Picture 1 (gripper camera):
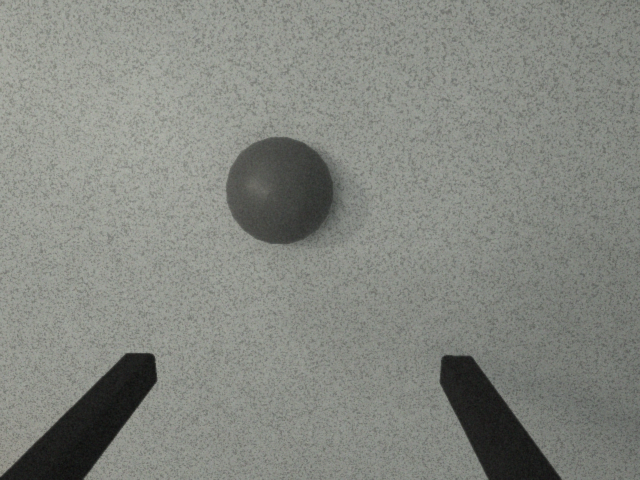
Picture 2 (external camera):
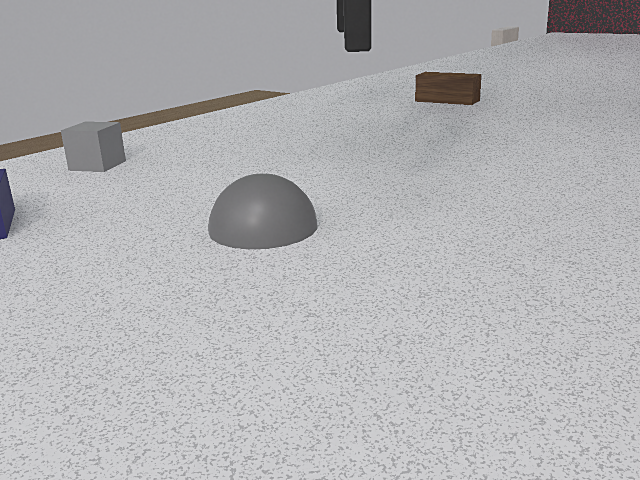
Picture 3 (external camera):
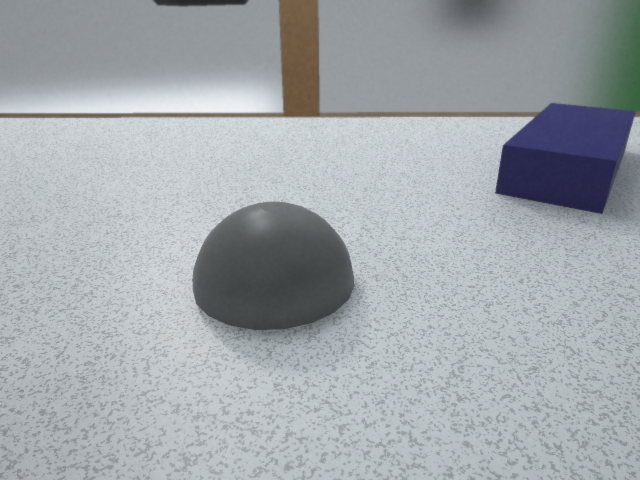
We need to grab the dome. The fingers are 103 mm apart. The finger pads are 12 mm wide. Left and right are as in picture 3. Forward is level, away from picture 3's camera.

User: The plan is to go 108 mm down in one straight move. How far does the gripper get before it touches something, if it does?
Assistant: About 104 mm
